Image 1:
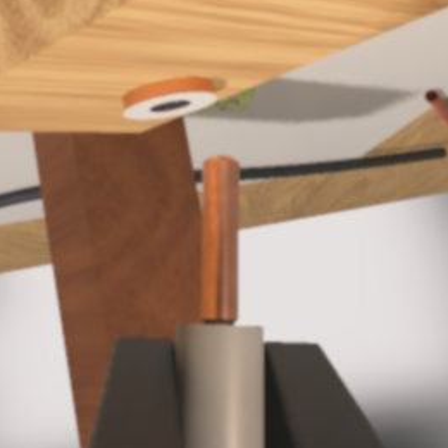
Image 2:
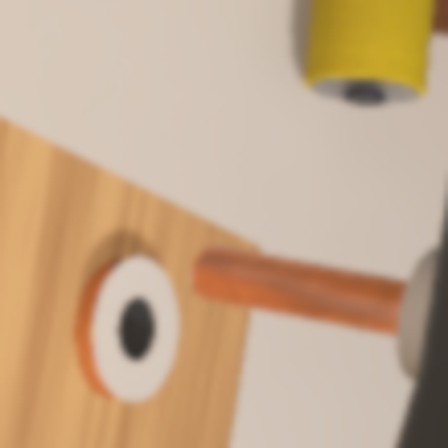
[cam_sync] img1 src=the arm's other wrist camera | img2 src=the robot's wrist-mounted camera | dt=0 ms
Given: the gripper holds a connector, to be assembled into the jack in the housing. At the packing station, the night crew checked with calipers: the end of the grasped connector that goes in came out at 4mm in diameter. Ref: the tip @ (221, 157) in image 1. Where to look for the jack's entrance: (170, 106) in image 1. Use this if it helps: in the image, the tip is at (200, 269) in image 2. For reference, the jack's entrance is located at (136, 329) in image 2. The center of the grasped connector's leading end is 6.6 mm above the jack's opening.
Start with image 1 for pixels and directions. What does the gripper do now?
Swing the connector's tail end 11° to the right, pivoting on its tip. Shift the connector 4.4 mm to the left and 1.0 mm toward the viewer. Then guide it straight in.
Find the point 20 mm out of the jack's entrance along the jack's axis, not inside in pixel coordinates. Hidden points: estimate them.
(203, 286)
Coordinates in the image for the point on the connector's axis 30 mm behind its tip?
(218, 443)
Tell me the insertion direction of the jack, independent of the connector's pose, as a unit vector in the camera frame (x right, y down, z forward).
[-0.17, -0.96, 0.21]
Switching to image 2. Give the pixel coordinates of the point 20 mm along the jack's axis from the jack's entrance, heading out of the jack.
(372, 329)
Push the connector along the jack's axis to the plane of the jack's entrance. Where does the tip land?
(125, 270)
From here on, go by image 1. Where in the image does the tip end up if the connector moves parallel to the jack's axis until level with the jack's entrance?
(209, 100)
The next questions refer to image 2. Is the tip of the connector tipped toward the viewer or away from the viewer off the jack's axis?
toward
